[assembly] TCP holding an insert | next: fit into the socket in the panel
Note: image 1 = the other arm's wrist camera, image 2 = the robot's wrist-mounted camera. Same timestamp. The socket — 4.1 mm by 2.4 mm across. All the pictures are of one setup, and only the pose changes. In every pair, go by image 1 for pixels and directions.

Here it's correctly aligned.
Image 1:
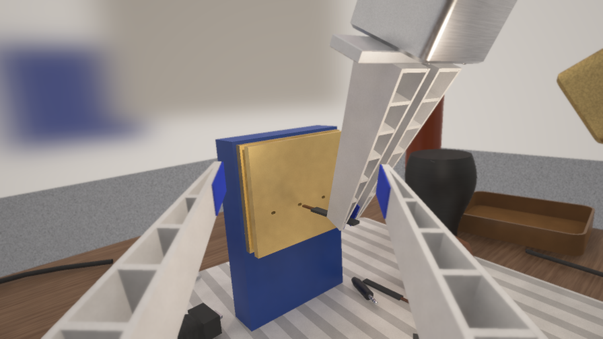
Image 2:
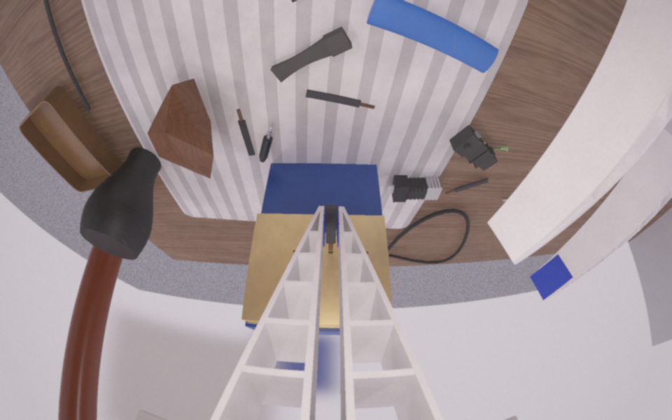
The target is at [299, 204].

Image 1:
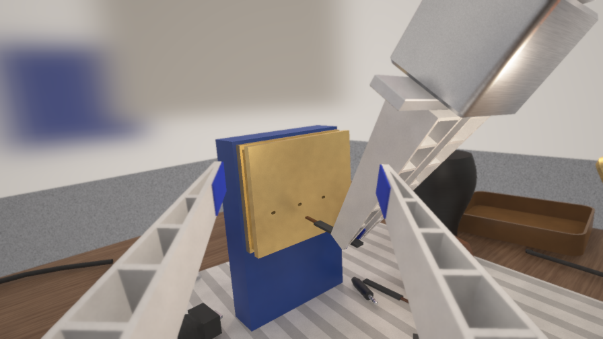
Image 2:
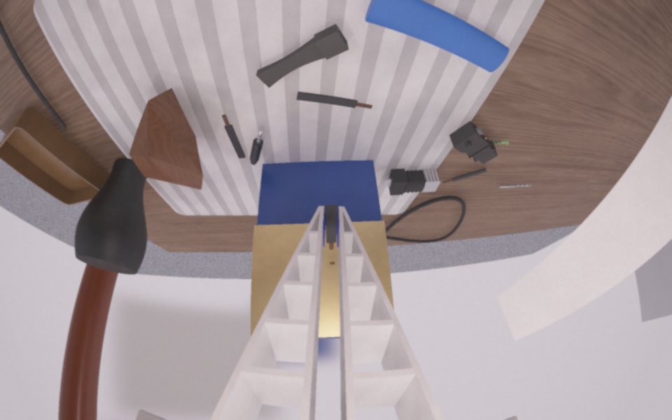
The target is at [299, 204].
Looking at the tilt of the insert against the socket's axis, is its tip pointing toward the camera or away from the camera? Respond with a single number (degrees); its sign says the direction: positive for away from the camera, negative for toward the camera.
-4
